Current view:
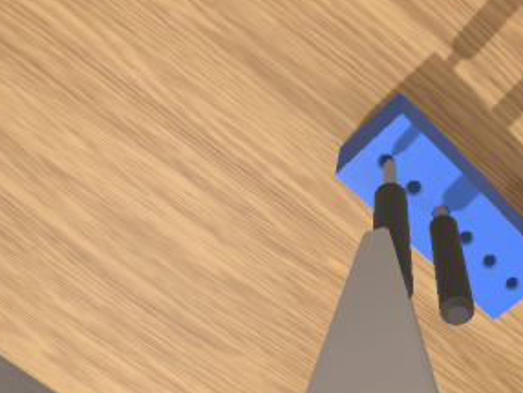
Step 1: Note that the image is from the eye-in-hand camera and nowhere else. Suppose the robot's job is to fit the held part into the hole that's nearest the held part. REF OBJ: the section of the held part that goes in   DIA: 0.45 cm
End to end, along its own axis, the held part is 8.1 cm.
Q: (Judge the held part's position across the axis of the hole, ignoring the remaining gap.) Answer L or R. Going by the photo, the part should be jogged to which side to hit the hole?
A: L

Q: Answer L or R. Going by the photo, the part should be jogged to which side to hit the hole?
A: L

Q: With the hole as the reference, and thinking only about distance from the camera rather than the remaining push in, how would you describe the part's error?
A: Closer to the camera than the target

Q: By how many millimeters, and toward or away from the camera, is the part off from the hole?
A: 1.0 mm toward the camera.
